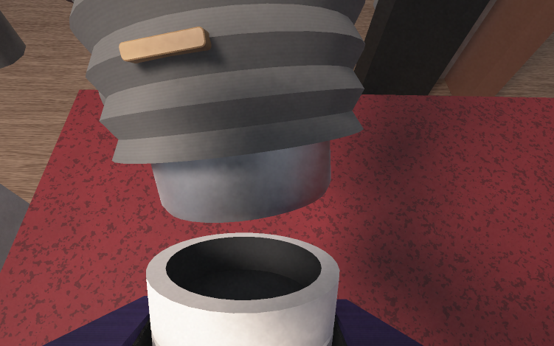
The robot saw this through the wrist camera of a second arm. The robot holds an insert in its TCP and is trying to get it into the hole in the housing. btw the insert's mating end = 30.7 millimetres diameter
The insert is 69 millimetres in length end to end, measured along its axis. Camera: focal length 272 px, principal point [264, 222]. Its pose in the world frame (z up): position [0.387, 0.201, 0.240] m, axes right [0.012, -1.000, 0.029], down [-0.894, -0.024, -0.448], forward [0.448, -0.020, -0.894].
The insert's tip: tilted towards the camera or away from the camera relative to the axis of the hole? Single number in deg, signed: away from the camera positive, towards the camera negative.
6
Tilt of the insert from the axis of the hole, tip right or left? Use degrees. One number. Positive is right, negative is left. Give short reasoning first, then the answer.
Tip at [247, 192]
20 mm back along its center line: [230, 73]
If it were straight, that would be at [248, 75]
The difference has a component of 18.0 px left
At about 6.08 px/mm, that's 18.0 / 6.08 = 3.0 mm
Its tail end leans asin(3.0 / 20) = 9° that way, so its tip points right
Final answer: 9
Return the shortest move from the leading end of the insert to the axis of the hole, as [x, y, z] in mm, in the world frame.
[1.9, 0.4, -2.1]
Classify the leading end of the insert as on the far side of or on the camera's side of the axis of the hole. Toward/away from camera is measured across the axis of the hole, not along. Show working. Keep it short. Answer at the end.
Tip at [247, 192], hole at [245, 260]
Gap along the axis ≈ 14.8 mm
Pushed straight in, it lands at [246, 265]
Its miss has a component of 5.5 px towards the camera
Scale that way ≈ 1.95 px/mm
Offset = 5.5 / 1.95 = 2.8 mm
Final answer: camera's side
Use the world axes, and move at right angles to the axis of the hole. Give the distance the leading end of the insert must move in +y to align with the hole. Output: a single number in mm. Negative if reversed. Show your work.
Move right ≈ -0.3 mm, along [0.03, -1.00, -0.04]
Move away from the camera ≈ 2.8 mm, along [0.66, 0.05, -0.75]
y: -0.3 × -1.0 + 2.8 × 0.05 = 0.4 mm
Final answer: 0.4
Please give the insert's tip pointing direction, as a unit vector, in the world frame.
[-0.66, -0.14, -0.74]
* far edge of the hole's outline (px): [245, 236]
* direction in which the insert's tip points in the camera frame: [0.11, 0.92, 0.37]
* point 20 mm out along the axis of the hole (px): [246, 163]
